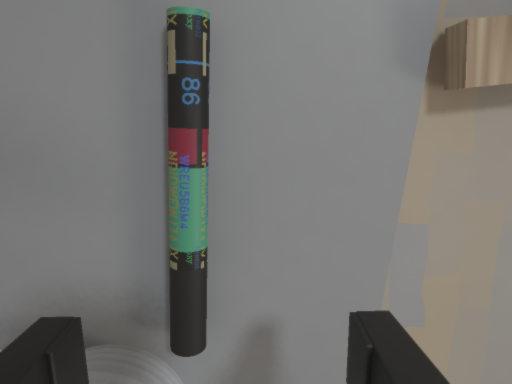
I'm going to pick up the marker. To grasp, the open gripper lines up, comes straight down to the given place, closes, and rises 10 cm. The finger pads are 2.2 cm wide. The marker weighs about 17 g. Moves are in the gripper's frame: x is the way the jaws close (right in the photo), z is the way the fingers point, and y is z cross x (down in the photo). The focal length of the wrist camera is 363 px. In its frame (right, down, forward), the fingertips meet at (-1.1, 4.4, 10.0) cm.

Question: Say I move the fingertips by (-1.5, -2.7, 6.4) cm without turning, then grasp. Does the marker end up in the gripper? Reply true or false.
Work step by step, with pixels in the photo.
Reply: Open fingertips: (109, 202) and (276, 200)
Their height above the table: 0.2 cm
Way in: clear.
The fingers overlap it by 1.4 cm from their tips.
Width at the pads: 1.6 cm
Once gripped, the pads press on it head-on.
Weight: about 17 g
Center of mass: (188, 196), 0.3 cm horizontally from the middle of where it's gripped
The pads can hold that.
Answer: true

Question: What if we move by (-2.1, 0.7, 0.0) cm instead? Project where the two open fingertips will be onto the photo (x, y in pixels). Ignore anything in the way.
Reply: (13, 376) and (272, 370)

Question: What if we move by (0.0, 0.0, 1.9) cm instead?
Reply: (111, 314) and (332, 310)
